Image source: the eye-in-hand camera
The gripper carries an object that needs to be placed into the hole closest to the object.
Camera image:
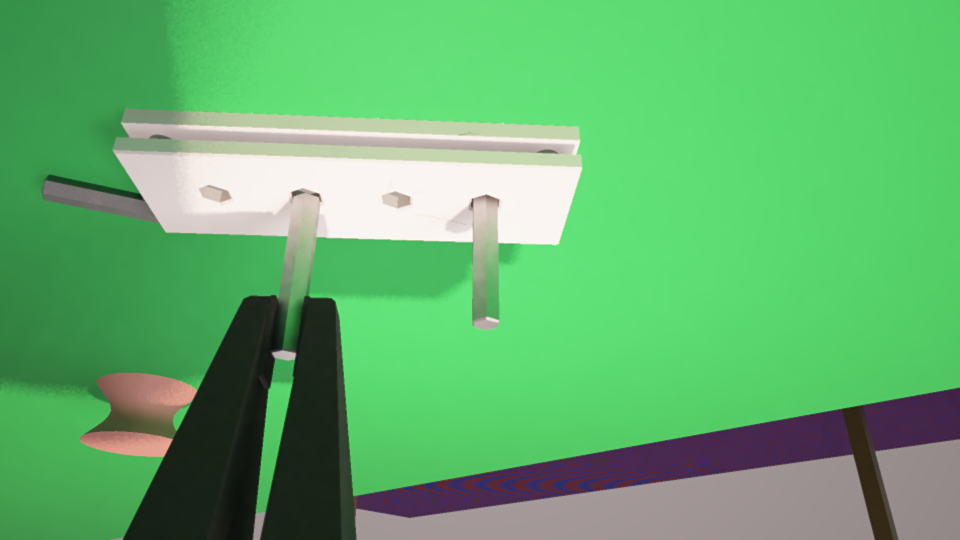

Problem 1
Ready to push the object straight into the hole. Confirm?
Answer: Yes. It's lined up and straight, so push it straight in.
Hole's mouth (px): (306, 198)
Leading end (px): (307, 199)
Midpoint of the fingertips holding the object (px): (293, 303)
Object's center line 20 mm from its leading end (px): (294, 292)
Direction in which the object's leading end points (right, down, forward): [0.00, -0.88, 0.47]

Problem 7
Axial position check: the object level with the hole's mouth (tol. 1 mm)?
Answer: Yes
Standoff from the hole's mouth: 0.2 mm
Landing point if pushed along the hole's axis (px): (307, 198)
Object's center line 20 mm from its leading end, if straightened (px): (294, 292)
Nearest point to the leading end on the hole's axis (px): (306, 199)
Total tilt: 0°
